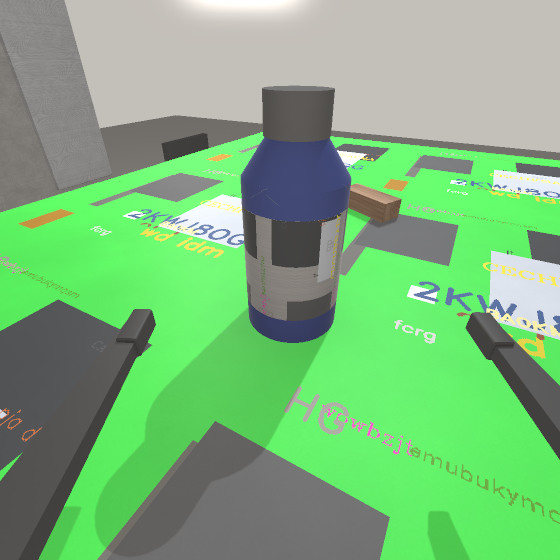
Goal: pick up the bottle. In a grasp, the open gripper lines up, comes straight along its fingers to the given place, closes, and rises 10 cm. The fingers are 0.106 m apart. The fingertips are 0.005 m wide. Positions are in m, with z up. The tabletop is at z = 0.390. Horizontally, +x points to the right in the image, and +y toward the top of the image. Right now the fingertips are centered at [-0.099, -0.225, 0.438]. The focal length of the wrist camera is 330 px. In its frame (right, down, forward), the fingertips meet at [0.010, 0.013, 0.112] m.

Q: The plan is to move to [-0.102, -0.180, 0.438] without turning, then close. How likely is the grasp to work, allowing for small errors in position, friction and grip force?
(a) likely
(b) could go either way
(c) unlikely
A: c
